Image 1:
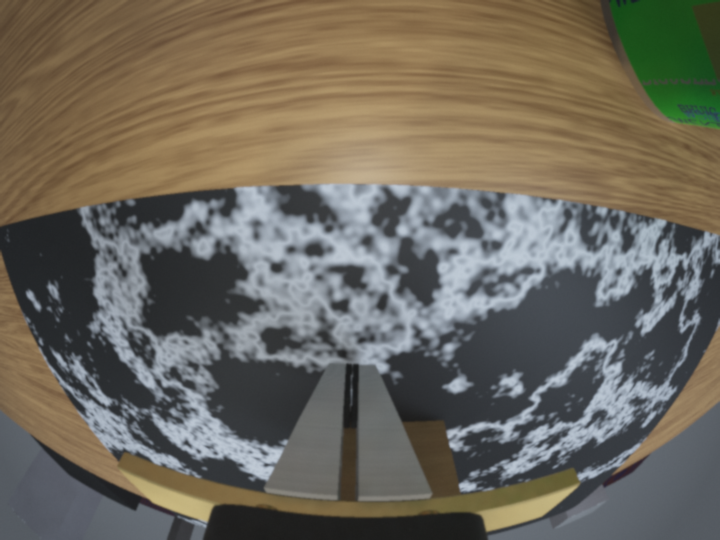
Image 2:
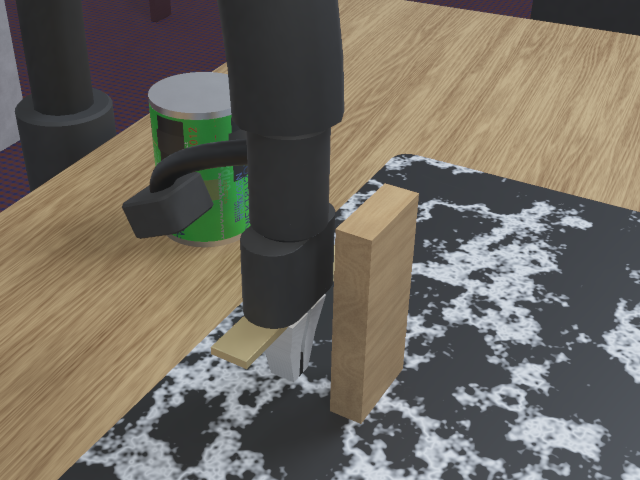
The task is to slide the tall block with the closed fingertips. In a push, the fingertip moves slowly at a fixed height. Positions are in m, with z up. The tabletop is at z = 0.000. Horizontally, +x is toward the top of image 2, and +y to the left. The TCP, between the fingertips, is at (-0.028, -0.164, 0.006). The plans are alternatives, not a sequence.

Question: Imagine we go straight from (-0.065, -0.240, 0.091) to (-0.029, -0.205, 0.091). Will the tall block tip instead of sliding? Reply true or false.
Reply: true

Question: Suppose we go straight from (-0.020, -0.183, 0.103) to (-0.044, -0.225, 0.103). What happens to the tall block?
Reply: It starts to tip over.

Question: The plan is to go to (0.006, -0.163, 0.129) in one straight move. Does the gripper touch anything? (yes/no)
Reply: no

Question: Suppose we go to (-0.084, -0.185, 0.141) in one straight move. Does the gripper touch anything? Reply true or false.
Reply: true

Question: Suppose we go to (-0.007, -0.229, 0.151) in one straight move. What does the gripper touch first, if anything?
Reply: The tall block

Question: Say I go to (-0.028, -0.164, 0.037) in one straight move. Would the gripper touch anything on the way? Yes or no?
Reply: No
